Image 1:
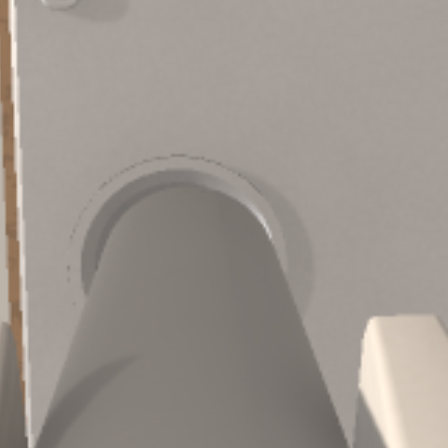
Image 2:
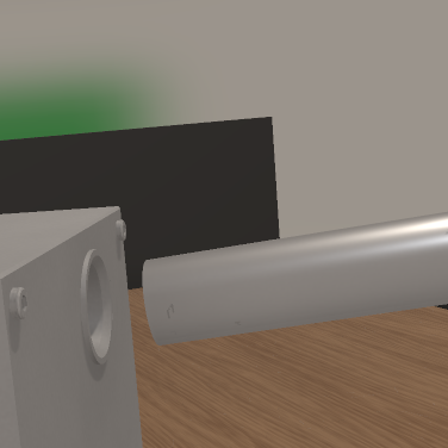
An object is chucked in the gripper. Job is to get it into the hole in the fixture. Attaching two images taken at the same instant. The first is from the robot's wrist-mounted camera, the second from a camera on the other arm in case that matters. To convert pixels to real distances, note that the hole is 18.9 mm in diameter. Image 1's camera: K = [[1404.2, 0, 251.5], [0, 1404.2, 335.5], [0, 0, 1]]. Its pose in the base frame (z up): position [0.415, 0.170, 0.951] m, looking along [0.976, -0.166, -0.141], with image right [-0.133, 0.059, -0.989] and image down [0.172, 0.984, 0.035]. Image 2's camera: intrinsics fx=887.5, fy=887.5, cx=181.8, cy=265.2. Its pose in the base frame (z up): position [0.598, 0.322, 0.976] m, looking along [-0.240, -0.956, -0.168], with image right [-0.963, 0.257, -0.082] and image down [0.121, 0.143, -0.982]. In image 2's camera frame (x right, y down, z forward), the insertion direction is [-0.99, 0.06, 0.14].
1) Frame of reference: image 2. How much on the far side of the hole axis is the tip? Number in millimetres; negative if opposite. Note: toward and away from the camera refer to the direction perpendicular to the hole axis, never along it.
+1.1
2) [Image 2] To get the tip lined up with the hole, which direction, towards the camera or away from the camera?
Towards
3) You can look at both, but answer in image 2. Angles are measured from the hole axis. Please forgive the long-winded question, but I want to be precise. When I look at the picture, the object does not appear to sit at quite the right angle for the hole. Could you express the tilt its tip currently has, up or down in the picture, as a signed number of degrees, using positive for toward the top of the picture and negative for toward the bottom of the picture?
-5°
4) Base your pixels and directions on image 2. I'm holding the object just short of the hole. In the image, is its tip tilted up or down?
Down
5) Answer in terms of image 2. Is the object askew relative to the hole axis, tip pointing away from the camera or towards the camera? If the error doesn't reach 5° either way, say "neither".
neither
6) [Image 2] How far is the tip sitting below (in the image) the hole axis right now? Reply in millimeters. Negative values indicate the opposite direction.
-0.2
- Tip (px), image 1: (189, 274)
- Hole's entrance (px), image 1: (178, 266)
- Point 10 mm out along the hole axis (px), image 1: (187, 282)
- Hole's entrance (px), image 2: (100, 306)
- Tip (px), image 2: (153, 302)
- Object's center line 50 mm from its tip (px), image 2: (388, 266)
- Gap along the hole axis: 11.5 mm
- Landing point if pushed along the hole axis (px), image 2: (101, 305)
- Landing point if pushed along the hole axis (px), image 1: (179, 256)
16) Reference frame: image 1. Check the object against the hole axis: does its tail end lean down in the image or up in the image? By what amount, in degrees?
Down, 1°
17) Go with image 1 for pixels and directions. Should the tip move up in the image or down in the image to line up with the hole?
Down
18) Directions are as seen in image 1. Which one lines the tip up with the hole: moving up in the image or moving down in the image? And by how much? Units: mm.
Down, 1.1 mm
